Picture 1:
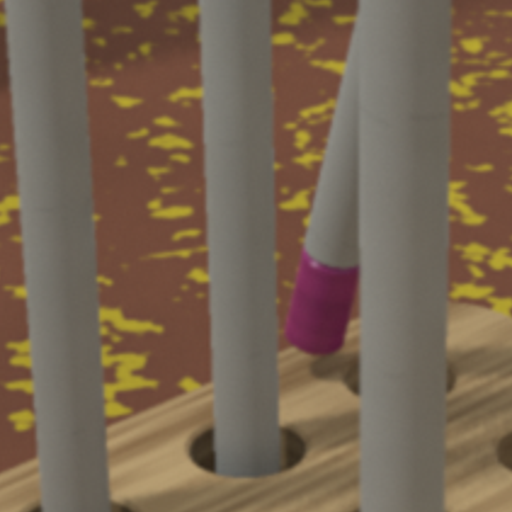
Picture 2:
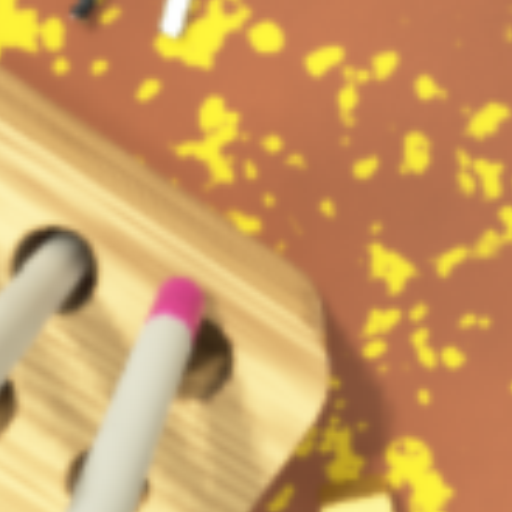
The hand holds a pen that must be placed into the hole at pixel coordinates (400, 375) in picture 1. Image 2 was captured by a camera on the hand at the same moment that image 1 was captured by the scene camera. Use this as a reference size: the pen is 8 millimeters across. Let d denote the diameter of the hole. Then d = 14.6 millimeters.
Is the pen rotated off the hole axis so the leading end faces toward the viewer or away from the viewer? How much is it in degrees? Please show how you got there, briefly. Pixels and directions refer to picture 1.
If it were straight, the pen would be seen about 63° from end-on
It's seen about 55° from end-on
Its back end leans 63 - 55 = 8° toward the viewer, so its leading end points away from the viewer
Answer: Away, 8°

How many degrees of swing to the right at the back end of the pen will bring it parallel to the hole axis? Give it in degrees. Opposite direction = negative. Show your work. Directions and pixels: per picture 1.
Leading end at x=312, y=341
20 mm back along its center line: x=343, y=215
If it were straight, that would be at x=310, y=201
The difference has a component of 32.7 px to the right
At about 7.91 px/mm, that's 32.7 / 7.91 = 4.1 mm
Its back end leans asin(4.1 / 20) = 12° that way, so its leading end points to the left
Answer: -12

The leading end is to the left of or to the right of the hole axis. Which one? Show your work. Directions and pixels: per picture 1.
Leading end at x=312, y=341, hole at x=400, y=375
Gap along the axis ≈ 4.2 mm
Pushed straight in, it lands at x=313, y=370
Its miss has a component of 86.7 px to the left
Scale that way ≈ 7.64 px/mm
Offset = 86.7 / 7.64 = 11.3 mm
Answer: Left
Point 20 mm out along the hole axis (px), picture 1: x=400, y=236
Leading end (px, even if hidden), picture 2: x=181, y=297
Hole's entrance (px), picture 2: x=190, y=360
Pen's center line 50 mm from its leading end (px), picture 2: x=118, y=464
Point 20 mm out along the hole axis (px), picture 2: x=181, y=393
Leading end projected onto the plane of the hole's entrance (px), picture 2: x=183, y=292

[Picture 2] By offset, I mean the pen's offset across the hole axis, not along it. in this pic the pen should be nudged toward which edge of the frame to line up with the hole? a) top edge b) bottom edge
b

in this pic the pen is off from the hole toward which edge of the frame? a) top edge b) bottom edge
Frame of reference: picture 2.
a
